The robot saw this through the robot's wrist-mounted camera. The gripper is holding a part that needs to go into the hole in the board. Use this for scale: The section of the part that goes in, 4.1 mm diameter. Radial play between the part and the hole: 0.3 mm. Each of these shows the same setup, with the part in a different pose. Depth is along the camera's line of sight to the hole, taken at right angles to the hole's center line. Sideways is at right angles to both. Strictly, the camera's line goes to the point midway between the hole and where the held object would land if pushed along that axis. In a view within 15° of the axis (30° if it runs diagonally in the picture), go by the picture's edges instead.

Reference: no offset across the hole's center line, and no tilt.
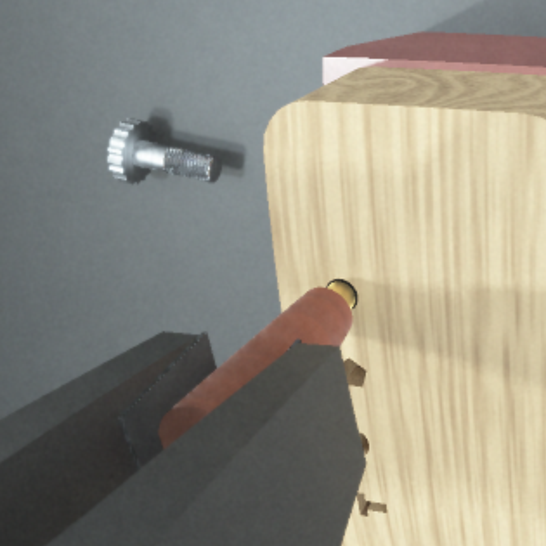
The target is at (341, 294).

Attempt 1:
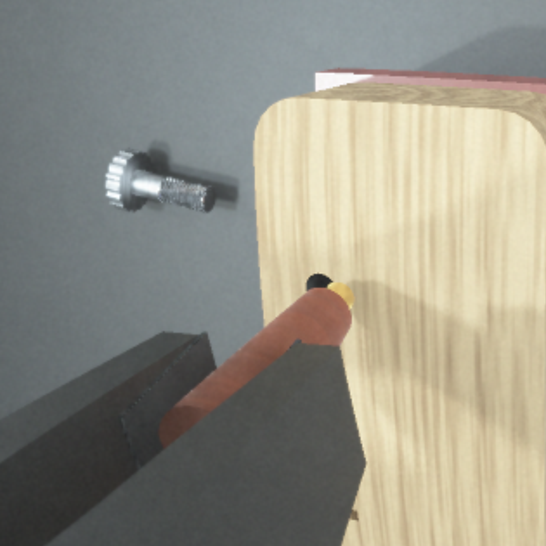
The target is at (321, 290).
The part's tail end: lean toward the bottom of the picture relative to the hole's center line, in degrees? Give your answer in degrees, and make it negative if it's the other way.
5.4
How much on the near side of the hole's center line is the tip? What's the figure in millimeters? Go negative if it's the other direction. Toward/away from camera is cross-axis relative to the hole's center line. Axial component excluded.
3.3

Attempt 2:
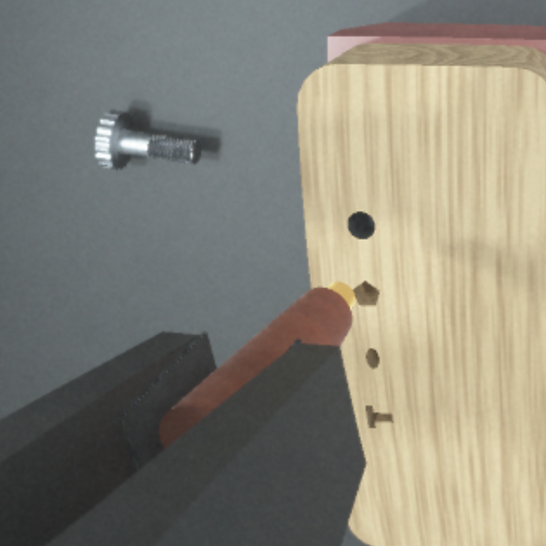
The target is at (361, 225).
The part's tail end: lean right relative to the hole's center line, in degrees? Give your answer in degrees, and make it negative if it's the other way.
-8.6
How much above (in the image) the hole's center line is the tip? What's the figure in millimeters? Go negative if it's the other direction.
-0.3

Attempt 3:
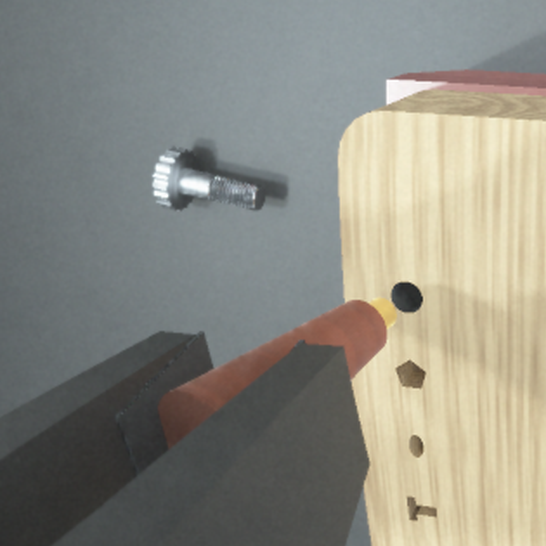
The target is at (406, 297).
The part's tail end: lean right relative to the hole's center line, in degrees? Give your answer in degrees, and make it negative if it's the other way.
-11.1
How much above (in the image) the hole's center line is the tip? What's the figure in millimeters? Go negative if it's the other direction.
1.0

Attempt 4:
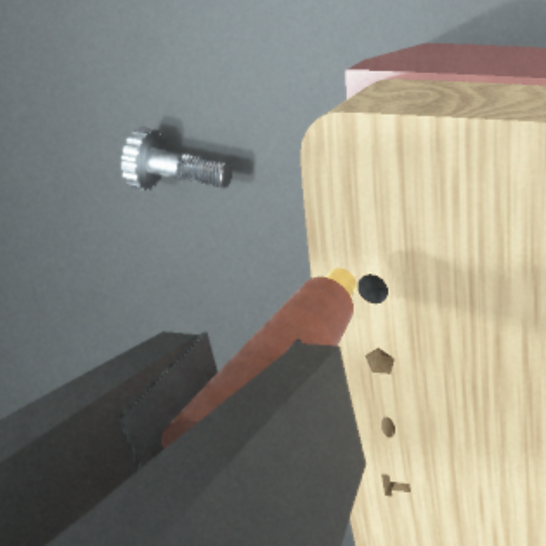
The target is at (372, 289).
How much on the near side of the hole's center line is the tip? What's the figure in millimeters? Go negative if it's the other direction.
4.5

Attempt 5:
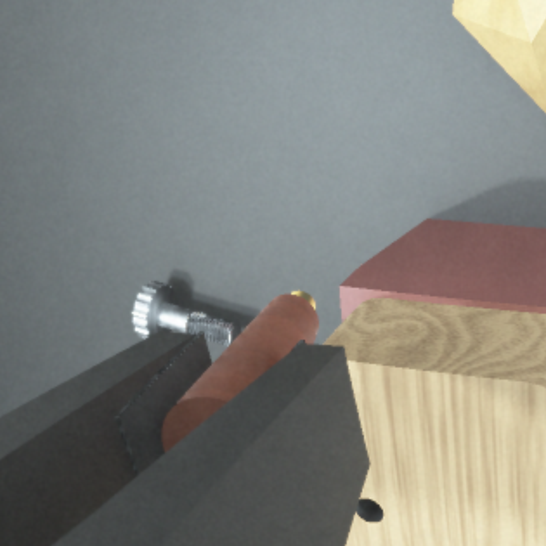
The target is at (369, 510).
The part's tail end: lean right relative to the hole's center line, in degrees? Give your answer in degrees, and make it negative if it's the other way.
8.7
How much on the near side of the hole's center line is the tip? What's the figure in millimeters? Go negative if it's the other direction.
23.6

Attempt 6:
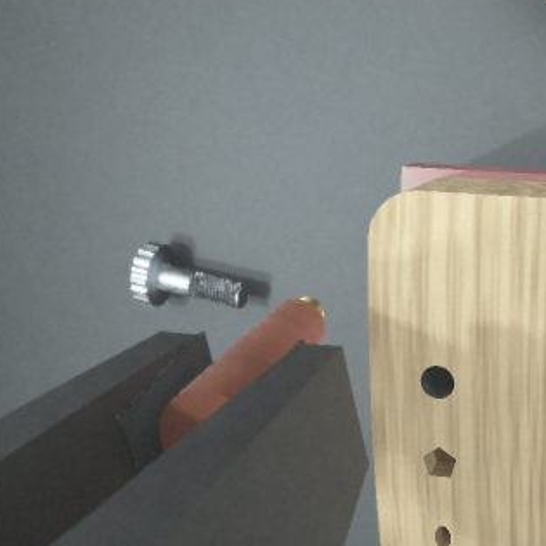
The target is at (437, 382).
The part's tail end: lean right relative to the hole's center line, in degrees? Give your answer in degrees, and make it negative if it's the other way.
3.8
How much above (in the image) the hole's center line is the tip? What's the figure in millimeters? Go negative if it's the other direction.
10.0
